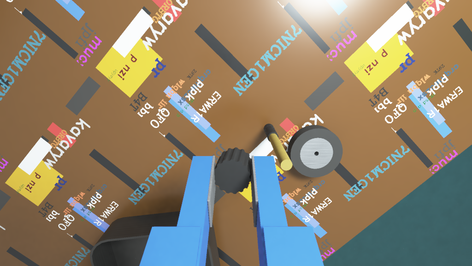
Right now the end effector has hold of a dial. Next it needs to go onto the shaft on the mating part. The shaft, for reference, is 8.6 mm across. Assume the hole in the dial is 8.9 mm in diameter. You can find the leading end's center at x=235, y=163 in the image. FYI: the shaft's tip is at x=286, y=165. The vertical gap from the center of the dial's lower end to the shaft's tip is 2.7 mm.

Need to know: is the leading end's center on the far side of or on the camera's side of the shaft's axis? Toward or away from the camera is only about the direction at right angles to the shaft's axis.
camera's side
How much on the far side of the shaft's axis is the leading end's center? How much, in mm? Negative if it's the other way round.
-11.5
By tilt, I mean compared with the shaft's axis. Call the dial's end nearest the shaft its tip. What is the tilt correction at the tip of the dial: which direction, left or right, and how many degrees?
Left, 8°
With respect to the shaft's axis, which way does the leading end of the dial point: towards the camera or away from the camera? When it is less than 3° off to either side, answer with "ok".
ok
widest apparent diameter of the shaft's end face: 12 px
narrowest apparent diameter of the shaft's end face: 11 px
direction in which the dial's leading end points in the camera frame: [0.12, -0.32, 0.94]
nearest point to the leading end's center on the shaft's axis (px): x=287, y=166
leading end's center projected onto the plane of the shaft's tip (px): x=235, y=162
